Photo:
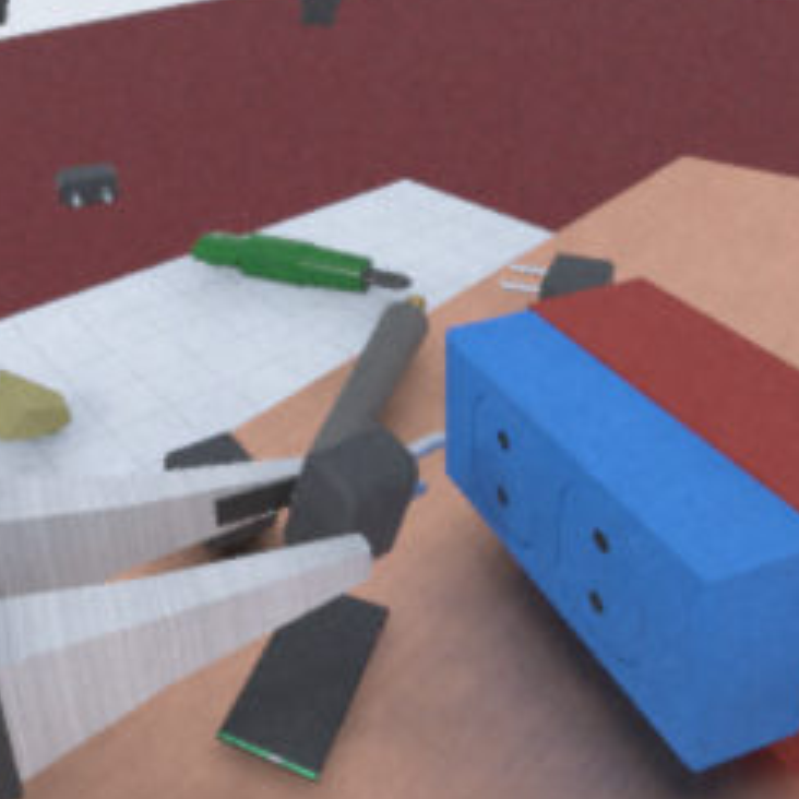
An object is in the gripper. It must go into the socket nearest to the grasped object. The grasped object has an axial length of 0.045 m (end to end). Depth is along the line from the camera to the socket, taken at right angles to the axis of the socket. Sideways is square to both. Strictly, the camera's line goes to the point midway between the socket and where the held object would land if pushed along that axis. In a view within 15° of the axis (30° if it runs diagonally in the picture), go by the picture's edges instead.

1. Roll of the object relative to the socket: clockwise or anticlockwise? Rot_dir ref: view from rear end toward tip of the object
Clockwise
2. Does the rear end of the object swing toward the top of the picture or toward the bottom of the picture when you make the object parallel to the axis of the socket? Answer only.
Up
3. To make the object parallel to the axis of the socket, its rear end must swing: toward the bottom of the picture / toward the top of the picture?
Up
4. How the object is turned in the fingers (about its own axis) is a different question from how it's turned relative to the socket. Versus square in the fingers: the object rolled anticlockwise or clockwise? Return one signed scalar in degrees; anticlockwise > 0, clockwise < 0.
-14
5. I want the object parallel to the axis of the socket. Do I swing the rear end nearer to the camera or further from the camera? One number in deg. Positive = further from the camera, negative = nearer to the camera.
18
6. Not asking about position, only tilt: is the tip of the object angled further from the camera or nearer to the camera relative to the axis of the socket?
Further
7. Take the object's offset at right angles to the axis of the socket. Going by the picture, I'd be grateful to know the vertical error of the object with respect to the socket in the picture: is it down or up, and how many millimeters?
Up, 6.7 mm
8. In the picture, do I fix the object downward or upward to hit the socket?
Fix it downward in the picture.
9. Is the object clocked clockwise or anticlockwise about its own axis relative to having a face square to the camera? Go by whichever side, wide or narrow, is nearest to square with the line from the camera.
Anticlockwise
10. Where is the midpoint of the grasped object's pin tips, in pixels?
(432,462)
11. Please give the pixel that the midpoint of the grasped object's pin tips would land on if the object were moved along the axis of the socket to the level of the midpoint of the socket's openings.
(497,444)
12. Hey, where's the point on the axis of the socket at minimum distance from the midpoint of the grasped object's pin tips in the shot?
(438,487)
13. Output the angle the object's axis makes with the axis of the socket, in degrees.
20°
